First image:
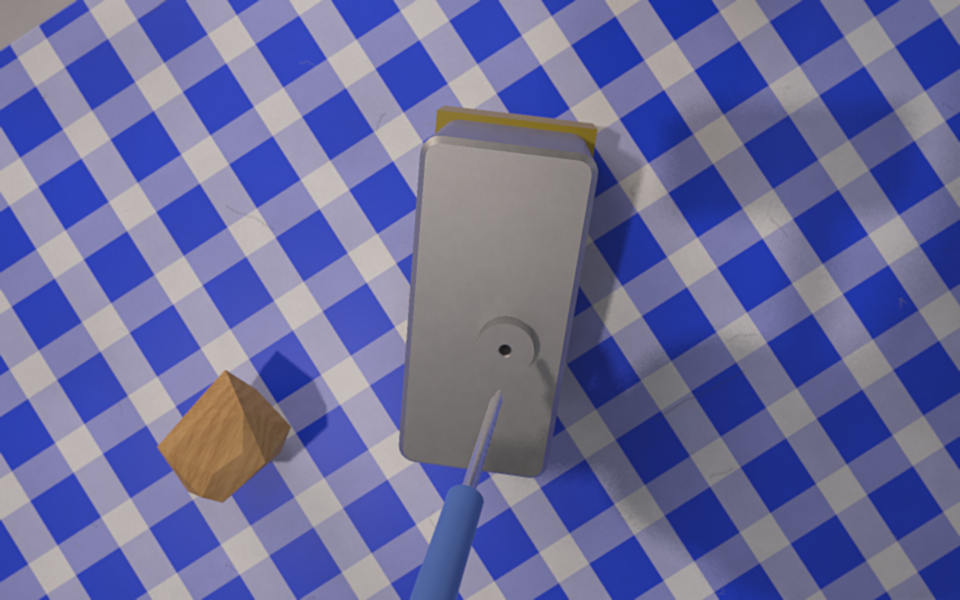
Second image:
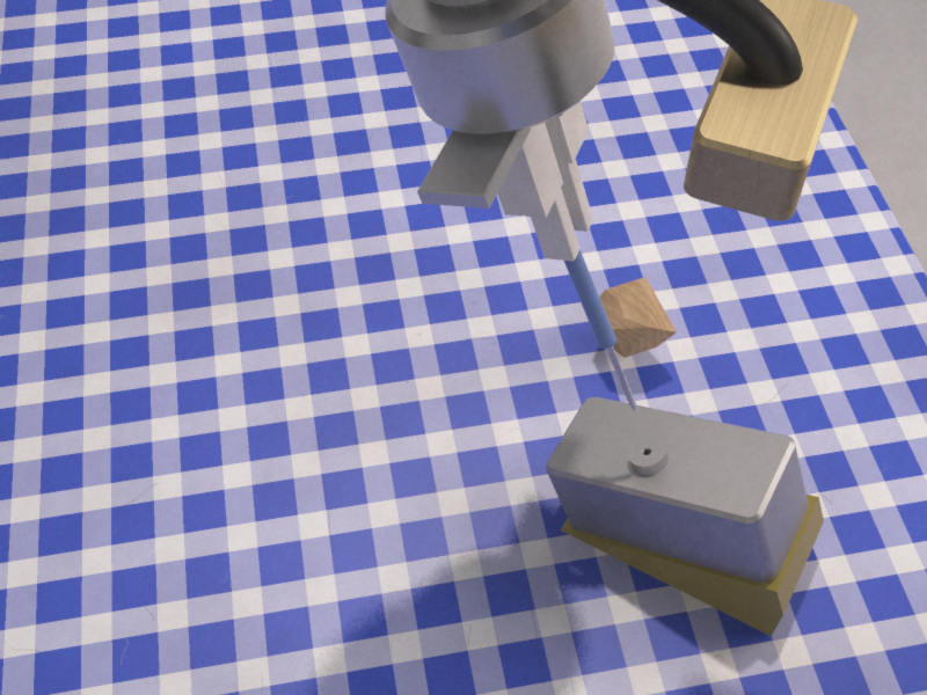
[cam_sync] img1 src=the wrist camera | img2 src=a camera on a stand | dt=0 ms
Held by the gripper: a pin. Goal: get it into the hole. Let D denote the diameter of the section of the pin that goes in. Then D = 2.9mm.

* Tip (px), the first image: (500, 390)
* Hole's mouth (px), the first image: (505, 350)
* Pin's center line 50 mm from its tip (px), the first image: (446, 557)
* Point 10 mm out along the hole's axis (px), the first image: (503, 367)
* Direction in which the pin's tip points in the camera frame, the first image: [0.21, -0.48, 0.85]
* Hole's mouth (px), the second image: (646, 451)
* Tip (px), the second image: (636, 412)
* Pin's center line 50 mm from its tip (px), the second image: (595, 313)
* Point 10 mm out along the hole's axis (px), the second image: (641, 436)
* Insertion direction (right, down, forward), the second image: [0.33, 0.70, 0.64]
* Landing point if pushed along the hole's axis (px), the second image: (649, 452)
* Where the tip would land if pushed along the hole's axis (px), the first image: (505, 346)
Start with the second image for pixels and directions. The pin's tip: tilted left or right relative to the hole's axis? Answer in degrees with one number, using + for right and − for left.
2
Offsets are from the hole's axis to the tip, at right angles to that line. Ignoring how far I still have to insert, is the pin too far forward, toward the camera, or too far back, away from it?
It's too far forward.
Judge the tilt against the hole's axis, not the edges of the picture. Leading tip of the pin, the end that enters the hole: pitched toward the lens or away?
Toward the lens
